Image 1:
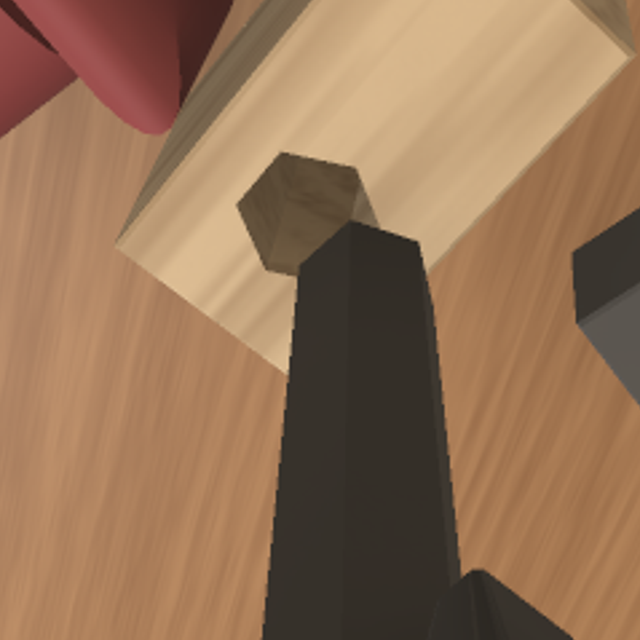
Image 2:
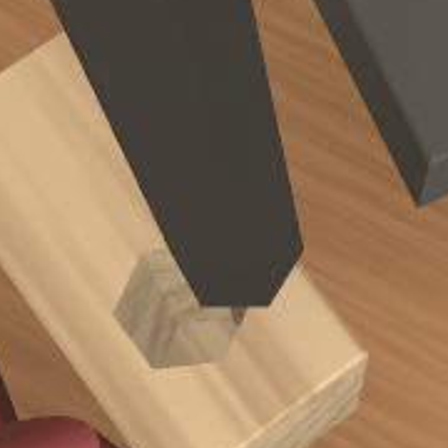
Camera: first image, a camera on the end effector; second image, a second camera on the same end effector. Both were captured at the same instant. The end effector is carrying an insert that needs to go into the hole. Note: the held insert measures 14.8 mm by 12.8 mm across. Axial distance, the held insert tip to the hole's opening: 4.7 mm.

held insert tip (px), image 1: (367, 285)
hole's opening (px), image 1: (310, 220)
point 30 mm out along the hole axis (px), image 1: (274, 353)
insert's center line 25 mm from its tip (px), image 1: (367, 382)
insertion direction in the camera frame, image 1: [-0.02, -0.61, 0.79]
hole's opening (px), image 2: (182, 305)
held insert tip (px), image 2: (237, 252)
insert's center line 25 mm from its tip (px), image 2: (207, 163)
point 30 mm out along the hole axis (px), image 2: (154, 239)
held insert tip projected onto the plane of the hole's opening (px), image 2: (239, 261)
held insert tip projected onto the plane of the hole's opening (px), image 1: (370, 266)
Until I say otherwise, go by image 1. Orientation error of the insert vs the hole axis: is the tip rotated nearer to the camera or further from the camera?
further
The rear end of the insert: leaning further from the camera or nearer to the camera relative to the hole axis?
nearer
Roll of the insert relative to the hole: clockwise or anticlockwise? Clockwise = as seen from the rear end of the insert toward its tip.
clockwise
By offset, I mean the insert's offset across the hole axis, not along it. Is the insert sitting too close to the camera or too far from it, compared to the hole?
Too far
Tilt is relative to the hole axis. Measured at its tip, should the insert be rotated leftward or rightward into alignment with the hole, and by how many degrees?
Rightward, 3°
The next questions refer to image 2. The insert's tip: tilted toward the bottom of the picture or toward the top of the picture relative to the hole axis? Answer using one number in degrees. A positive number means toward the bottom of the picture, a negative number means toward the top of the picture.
+6
